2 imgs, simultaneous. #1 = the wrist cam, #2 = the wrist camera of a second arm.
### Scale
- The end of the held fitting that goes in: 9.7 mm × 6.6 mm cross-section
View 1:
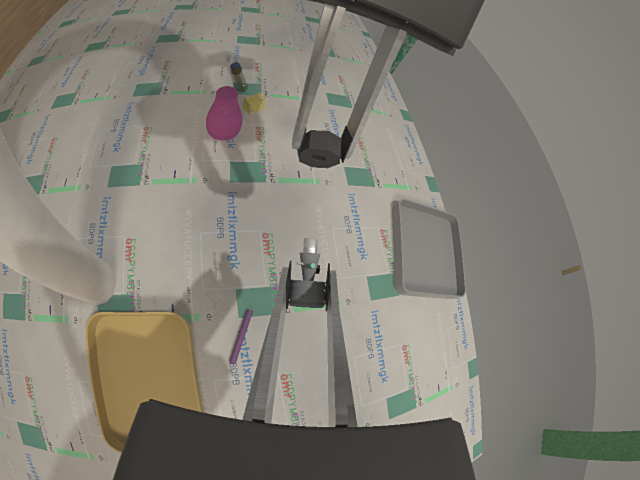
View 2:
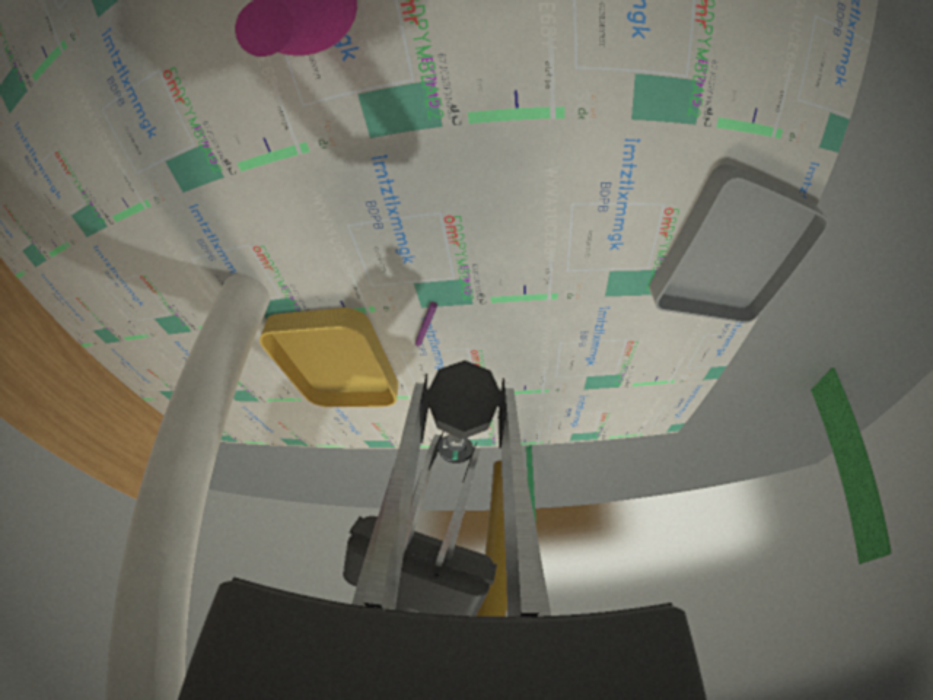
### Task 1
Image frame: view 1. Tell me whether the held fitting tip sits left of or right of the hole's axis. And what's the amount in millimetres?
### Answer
left, 1 mm
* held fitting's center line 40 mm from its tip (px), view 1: [307, 297]
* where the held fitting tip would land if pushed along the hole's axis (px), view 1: [318, 157]
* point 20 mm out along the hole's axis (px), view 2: [459, 419]
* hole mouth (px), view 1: [318, 158]
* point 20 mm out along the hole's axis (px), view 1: [316, 182]
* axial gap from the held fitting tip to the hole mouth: 63 mm
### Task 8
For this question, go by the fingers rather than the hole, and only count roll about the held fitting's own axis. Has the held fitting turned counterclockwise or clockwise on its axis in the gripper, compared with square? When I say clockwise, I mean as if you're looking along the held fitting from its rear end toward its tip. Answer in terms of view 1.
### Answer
clockwise
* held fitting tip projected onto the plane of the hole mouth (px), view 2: [459, 409]
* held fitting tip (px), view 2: [456, 438]
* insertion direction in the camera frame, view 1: [0.08, -0.98, 0.18]
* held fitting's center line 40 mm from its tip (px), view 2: [455, 449]
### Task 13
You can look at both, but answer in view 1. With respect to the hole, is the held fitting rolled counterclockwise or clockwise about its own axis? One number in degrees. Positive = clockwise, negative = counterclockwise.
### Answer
-4
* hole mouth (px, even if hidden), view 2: [461, 408]
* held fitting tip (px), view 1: [310, 239]
